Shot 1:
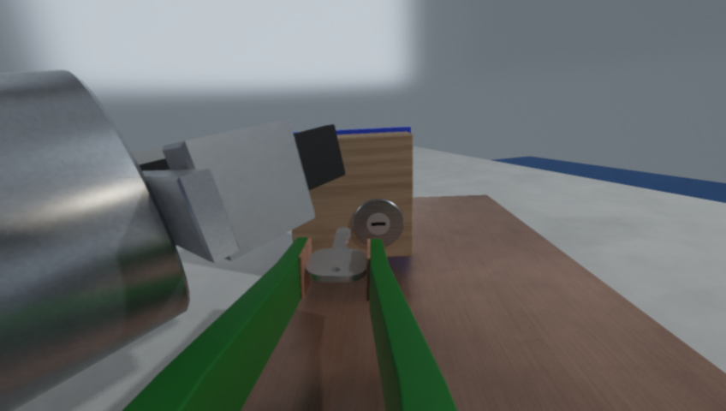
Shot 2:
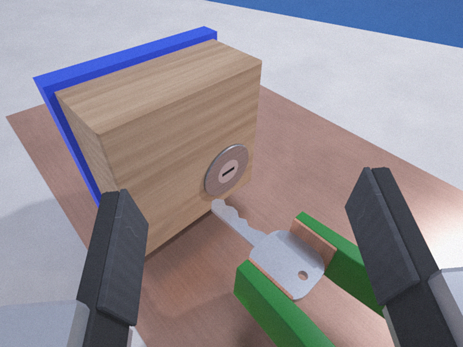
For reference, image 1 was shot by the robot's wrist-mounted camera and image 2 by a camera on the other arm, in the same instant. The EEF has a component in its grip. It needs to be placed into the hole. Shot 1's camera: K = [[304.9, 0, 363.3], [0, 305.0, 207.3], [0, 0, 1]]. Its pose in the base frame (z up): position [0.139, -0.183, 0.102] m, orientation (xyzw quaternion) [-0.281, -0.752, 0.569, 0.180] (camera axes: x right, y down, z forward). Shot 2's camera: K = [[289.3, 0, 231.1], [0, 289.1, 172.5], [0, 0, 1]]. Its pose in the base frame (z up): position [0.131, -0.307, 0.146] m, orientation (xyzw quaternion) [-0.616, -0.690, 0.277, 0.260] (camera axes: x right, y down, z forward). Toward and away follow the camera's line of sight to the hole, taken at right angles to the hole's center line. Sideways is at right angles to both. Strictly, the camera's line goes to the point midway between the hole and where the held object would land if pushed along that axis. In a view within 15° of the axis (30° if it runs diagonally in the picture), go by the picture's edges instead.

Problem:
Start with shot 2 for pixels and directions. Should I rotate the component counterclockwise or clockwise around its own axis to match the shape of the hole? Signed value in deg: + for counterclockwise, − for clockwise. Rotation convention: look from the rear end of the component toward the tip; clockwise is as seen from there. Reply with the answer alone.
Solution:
3.5
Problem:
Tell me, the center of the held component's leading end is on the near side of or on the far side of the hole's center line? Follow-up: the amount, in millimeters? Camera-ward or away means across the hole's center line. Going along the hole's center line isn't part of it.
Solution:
Near side, 11.9 mm
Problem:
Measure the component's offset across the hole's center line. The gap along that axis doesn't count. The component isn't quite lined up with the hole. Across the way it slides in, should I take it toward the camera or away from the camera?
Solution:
away
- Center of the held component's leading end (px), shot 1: (344, 228)
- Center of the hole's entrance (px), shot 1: (378, 224)
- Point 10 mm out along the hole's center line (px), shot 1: (378, 229)
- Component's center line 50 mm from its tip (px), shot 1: (336, 271)
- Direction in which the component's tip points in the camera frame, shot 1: [0.02, -0.30, 0.95]
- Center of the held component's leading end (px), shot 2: (213, 201)
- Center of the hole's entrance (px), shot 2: (228, 171)
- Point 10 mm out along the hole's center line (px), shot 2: (241, 181)
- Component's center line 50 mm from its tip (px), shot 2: (299, 275)
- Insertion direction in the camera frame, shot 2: [-0.69, -0.52, 0.50]
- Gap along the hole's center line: 11.0 mm
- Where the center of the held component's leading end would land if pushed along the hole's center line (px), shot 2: (199, 188)
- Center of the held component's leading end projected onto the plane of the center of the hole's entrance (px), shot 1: (346, 222)
